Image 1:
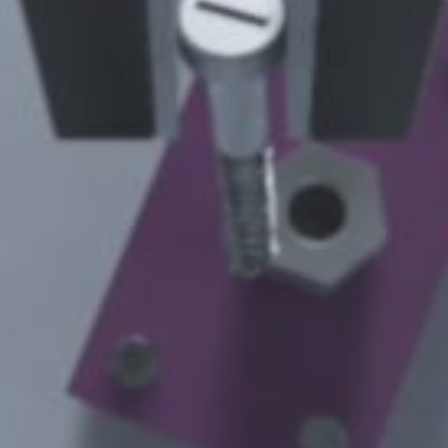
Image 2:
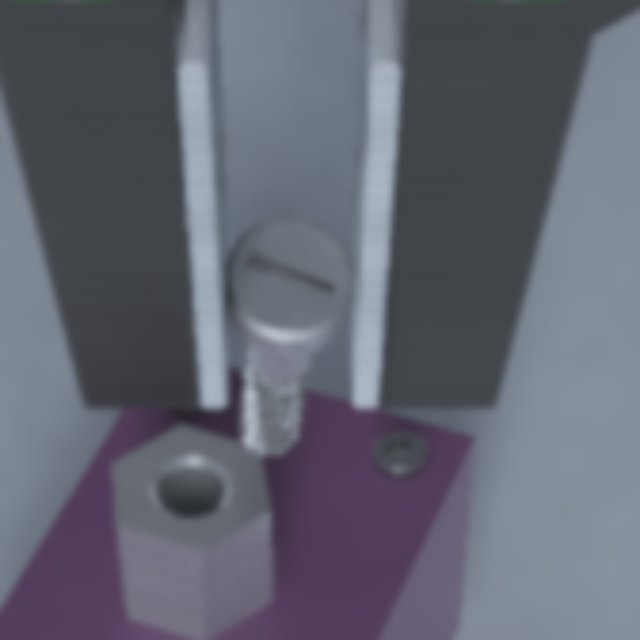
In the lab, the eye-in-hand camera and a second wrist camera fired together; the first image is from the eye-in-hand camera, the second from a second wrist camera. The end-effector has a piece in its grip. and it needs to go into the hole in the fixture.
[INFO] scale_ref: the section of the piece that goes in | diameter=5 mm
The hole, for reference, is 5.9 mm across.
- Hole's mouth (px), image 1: [317, 211]
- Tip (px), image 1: [250, 255]
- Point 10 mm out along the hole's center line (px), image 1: [321, 197]
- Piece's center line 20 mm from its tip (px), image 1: [241, 135]
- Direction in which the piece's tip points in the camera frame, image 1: [0.05, 0.58, 0.82]
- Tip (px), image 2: [269, 429]
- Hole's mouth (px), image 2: [190, 487]
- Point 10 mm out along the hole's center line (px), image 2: [187, 405]
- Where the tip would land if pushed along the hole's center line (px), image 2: [269, 447]
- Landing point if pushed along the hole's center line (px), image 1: [250, 258]
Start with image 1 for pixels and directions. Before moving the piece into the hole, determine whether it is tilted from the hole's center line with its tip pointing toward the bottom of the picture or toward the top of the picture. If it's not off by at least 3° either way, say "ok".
Down
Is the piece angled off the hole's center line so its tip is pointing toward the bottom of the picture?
Yes
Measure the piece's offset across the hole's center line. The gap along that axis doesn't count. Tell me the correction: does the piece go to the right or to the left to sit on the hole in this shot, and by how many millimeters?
To the right, 7 millimeters
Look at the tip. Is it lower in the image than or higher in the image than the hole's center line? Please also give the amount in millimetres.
Lower, 5 mm
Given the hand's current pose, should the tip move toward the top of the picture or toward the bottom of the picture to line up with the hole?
Up
